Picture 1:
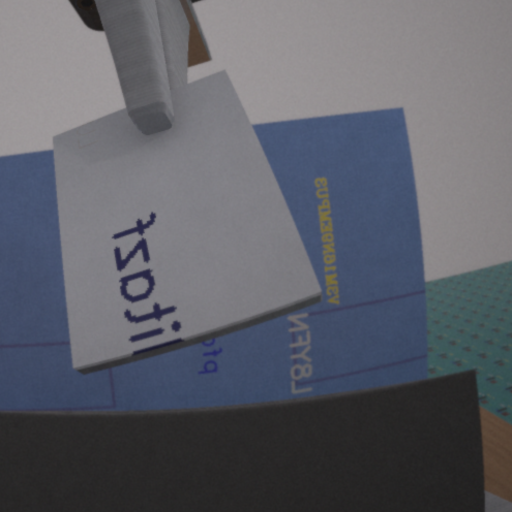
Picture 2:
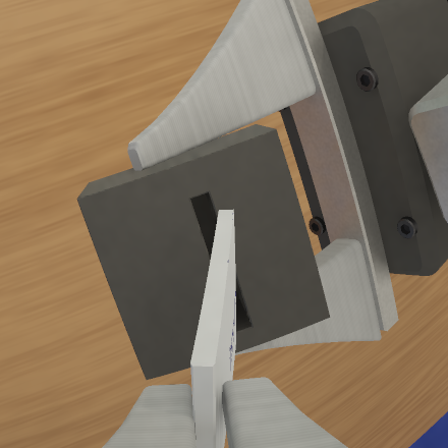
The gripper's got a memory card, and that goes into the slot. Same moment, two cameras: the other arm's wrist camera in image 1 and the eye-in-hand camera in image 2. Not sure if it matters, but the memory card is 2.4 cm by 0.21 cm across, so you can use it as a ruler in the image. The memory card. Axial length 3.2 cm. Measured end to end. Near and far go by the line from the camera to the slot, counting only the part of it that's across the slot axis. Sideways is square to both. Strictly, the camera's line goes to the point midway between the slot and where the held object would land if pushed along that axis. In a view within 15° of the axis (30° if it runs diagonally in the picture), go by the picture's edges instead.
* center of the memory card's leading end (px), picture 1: (197, 340)
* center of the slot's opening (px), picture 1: (202, 408)
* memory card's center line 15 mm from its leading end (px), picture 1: (166, 212)
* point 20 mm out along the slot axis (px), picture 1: (189, 203)
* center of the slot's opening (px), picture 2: (222, 266)
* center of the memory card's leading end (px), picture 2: (228, 280)
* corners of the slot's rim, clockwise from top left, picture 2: (190, 199), (208, 192), (252, 326), (234, 333)
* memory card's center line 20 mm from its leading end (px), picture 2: (217, 371)
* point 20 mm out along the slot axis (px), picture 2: (244, 316)
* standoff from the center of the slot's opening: 6.3 mm
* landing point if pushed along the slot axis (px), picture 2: (223, 267)
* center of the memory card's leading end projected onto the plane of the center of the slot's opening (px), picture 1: (200, 408)

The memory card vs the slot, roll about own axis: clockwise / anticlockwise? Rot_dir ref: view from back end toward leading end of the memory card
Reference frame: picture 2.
clockwise

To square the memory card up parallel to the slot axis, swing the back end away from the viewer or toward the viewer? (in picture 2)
toward

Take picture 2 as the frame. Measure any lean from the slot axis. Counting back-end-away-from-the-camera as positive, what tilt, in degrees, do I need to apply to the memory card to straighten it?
-7.5 degrees

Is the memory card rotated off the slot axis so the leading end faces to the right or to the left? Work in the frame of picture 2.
right

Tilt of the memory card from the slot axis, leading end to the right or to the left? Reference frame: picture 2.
right

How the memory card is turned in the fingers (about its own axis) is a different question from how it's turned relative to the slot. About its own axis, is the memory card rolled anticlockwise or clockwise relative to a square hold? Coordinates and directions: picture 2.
anticlockwise

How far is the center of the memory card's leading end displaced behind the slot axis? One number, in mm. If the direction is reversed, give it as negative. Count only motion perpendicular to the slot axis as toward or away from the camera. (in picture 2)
+0.2
